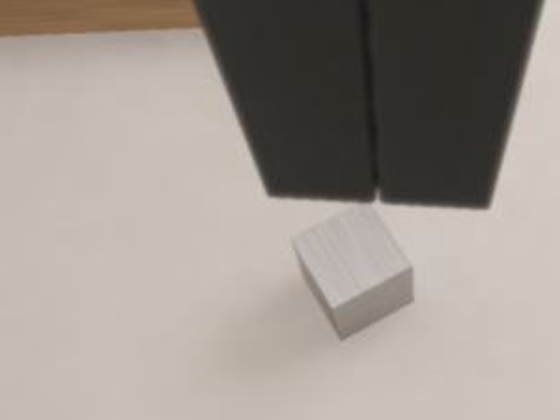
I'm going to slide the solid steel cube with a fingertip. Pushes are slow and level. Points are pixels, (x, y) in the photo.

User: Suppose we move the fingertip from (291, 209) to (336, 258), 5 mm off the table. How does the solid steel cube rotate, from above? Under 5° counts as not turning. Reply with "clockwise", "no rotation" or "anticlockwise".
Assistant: no rotation
